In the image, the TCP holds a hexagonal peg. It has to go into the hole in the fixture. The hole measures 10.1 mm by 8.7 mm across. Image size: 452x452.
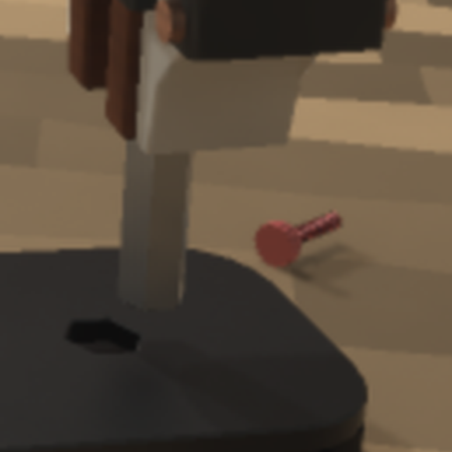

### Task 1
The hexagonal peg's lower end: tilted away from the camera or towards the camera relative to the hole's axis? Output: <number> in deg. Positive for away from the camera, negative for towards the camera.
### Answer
4

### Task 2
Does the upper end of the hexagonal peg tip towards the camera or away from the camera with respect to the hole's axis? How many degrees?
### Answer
towards, 4 degrees
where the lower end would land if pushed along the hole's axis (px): (145, 339)
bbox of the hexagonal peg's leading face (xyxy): [117, 280, 182, 312]
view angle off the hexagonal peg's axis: 61 degrees
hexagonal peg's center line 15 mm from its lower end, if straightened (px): (160, 185)

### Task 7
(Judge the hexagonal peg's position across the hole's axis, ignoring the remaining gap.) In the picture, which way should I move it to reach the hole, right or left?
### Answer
left

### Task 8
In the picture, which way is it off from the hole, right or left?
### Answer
right
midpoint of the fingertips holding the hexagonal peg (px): (171, 98)
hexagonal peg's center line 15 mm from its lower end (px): (157, 188)
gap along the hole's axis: 6 mm
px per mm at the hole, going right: 8.0
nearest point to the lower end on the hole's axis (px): (107, 292)
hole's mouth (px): (103, 335)
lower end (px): (150, 296)
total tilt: 4 degrees
